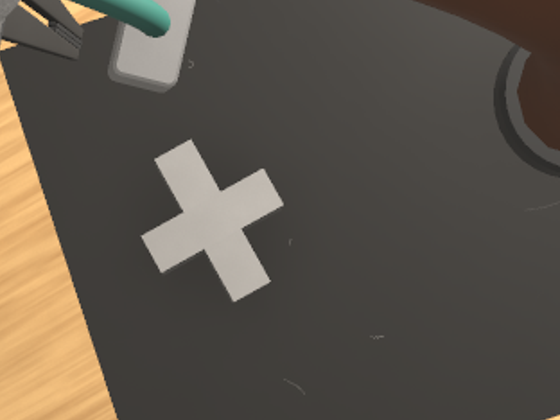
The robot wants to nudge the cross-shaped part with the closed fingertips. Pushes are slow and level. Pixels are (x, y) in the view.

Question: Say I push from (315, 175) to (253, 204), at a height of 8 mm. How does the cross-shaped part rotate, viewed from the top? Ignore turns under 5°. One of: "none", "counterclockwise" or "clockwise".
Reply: none
